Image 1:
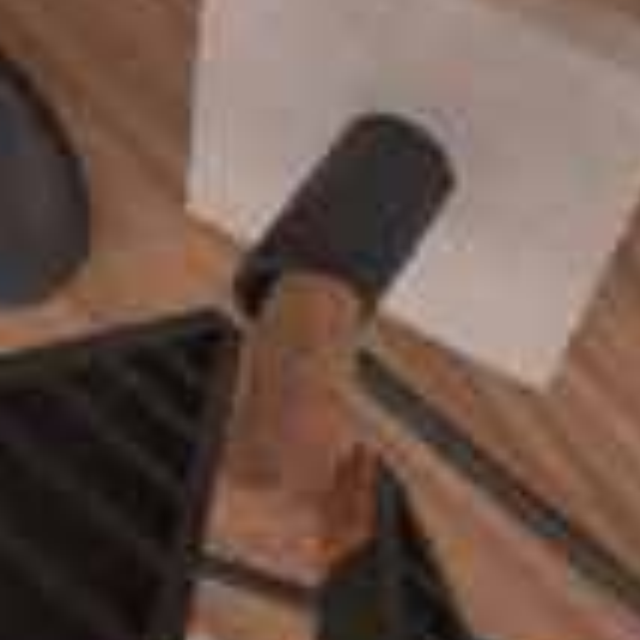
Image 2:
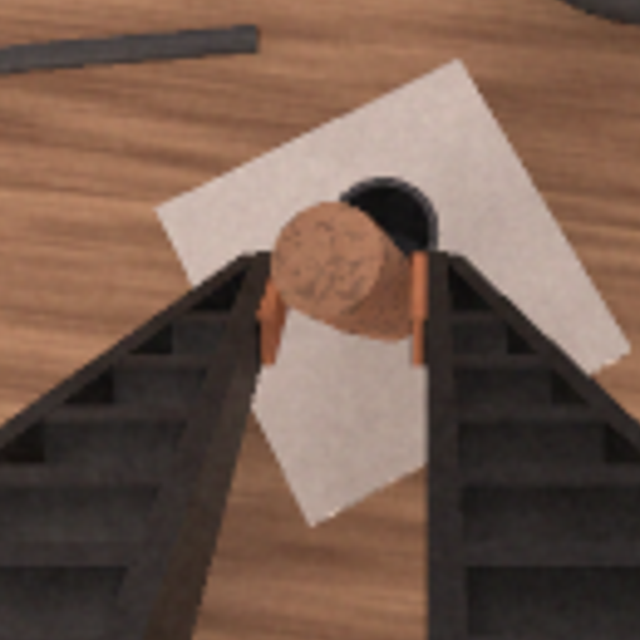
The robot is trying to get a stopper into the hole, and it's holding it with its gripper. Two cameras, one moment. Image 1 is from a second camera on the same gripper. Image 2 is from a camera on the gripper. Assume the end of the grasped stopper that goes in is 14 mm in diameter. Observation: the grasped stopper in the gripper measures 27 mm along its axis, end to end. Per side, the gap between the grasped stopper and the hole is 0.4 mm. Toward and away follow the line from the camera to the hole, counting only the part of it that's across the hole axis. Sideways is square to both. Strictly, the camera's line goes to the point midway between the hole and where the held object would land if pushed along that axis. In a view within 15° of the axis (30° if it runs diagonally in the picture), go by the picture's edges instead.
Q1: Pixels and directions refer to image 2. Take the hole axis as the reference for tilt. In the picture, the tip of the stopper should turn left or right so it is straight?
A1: left
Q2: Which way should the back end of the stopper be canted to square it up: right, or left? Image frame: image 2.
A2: It should be canted right.
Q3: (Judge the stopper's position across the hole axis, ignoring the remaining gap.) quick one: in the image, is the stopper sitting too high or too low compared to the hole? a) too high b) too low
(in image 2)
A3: b
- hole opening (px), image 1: (291, 312)
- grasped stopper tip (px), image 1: (317, 298)
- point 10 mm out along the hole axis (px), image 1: (252, 368)
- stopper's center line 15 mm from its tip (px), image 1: (283, 412)
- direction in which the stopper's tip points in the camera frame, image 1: [0.23, -0.86, 0.46]
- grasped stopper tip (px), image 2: (392, 305)
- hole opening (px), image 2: (382, 230)
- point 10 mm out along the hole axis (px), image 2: (380, 211)
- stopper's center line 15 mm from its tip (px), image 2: (357, 281)
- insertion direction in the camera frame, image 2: [0.00, 0.29, 0.96]
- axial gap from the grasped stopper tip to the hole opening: 5.0 mm
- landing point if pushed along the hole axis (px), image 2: (393, 312)
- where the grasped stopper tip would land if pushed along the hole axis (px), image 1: (337, 270)
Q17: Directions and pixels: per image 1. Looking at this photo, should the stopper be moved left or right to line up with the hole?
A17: It should be moved left.
